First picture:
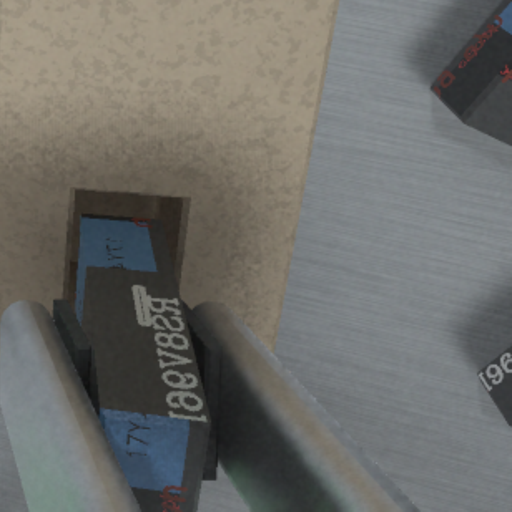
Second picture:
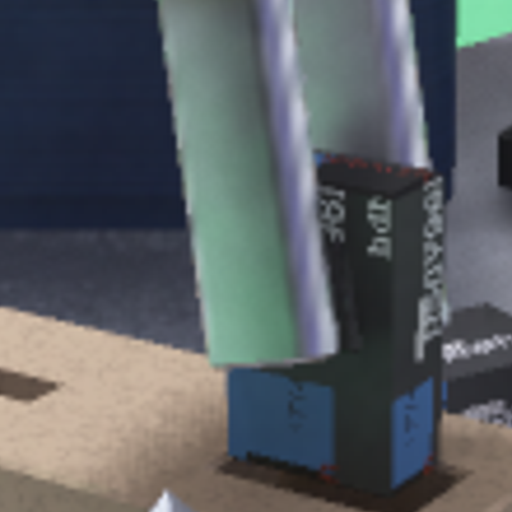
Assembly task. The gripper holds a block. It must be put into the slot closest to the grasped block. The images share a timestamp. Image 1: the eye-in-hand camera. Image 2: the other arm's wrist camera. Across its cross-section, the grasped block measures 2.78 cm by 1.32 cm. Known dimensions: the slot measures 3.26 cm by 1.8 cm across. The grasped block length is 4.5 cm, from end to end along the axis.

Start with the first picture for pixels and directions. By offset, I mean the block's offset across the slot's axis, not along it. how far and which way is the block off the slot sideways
1.4 mm left
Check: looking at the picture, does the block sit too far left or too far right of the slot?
Too far left
